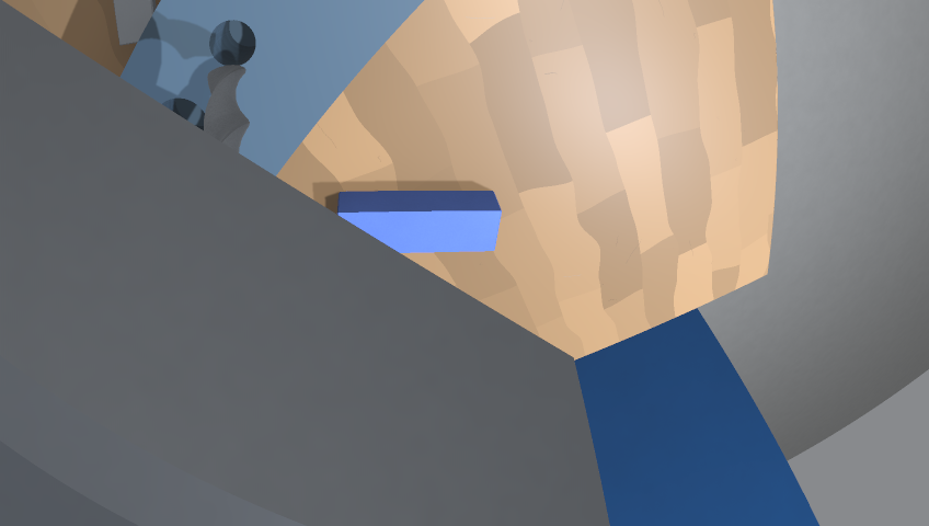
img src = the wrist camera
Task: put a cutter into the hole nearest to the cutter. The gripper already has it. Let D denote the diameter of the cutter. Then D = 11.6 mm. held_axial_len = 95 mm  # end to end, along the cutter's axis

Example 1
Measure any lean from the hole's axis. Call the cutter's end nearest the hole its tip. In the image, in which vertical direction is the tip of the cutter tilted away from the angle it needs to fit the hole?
Up
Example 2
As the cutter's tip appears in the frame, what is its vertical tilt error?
Tip tilted up
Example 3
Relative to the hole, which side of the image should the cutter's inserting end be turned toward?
Right
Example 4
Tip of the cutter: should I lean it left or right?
Right.
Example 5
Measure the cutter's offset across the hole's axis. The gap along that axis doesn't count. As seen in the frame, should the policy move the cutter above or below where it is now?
Above
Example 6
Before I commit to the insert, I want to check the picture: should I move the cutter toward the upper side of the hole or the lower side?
Move it toward the upper side in the picture.
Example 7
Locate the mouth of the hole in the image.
[232, 43]
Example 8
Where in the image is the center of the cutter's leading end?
[226, 73]
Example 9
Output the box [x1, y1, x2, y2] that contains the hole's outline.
[209, 20, 255, 66]
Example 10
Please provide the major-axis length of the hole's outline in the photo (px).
47
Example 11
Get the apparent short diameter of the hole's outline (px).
46
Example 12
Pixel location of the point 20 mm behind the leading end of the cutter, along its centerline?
[226, 108]
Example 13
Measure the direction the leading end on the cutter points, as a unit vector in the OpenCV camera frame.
[-0.37, -0.74, 0.57]
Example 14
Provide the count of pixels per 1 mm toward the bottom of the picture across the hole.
3.1
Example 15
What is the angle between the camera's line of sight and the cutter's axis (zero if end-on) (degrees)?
26
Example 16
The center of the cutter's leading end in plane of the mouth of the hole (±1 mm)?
no
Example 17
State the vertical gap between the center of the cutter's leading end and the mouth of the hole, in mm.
11.7
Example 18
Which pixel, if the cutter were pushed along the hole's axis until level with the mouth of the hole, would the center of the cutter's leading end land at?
[236, 61]
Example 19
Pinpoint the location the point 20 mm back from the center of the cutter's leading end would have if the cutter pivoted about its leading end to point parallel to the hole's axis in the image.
[206, 98]
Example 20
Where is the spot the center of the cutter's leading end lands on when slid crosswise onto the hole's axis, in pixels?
[222, 54]
